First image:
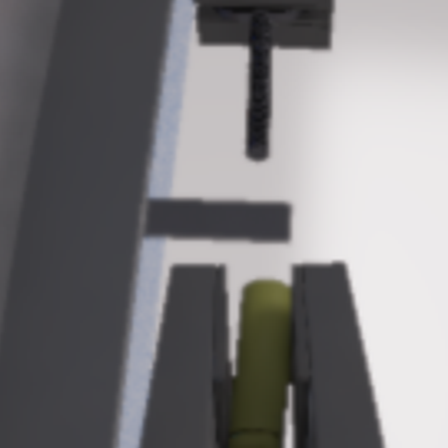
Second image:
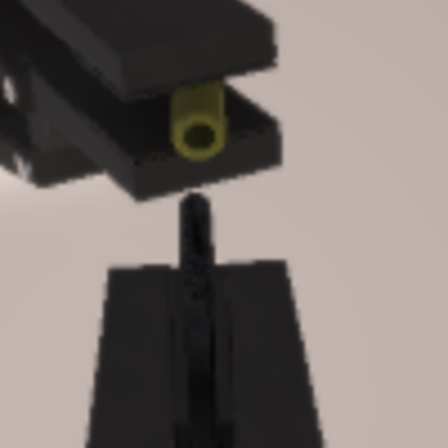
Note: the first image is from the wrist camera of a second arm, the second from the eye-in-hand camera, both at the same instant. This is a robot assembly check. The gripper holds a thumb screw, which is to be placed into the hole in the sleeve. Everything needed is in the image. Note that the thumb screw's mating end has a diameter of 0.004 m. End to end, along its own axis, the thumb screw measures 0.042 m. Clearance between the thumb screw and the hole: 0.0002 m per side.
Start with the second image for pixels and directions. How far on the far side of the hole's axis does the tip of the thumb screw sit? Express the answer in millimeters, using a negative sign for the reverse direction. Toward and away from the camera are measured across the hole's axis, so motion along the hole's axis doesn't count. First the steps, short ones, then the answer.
The second image: tip at x=194, y=205, hole at x=199, y=137
The first image: tip at x=257, y=155, hole at x=268, y=289
Let g be the gap along the axis, d the offset away from the second image's camera, and s the offset to the right in the second image
s ≈ -1.0 mm
In the second image it looks 8.2 mm out along the axis: 0.48 g + 0.88 d + 0.01 s = 8.2
In the first image it looks 20.0 mm out along the axis: 0.88 g + 0.03 d - 0.48 s = 20.0
Solving: g = 22.3 mm, d = -2.8 mm
Final answer: -2.8
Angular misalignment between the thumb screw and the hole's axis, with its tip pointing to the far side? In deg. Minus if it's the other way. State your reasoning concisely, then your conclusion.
Tip at x=194, y=205
30 mm back along its center line: x=201, y=353
If it were straight, that would be at x=201, y=362
The difference has a component of 9.8 px to the near side
At about 7.71 px/mm, that's 9.8 / 7.71 = 1.3 mm
Its tail end leans asin(1.3 / 30) = 2° that way, so its tip points to the far side
Final answer: 2
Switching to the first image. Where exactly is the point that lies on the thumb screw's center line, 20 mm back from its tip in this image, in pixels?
x=260, y=58
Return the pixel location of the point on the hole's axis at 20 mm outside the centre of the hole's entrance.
x=276, y=172
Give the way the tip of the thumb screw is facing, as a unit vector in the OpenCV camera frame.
[-0.04, 0.92, -0.39]
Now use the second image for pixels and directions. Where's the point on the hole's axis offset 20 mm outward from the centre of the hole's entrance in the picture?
x=203, y=215
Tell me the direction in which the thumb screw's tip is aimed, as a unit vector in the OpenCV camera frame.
[0.02, -0.62, 0.78]
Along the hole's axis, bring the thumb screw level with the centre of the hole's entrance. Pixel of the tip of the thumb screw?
x=191, y=118
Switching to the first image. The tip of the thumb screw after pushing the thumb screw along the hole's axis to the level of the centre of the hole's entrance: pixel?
x=246, y=285
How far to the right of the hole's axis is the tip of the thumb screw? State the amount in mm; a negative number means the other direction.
-3.0
